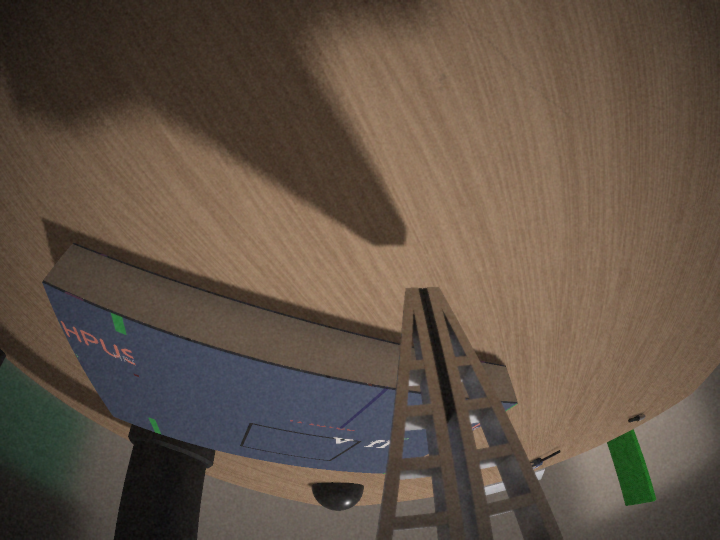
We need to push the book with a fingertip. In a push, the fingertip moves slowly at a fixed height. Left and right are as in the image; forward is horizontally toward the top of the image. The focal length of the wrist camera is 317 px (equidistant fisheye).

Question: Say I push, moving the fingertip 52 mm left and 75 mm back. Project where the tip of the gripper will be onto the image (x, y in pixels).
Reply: (288, 404)

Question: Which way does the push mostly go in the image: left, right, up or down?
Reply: left

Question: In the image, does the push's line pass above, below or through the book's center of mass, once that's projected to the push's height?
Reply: Through it

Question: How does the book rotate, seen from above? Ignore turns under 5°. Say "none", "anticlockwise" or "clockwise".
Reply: none

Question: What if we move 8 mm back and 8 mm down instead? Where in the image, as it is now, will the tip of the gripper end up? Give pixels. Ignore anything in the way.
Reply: (414, 295)
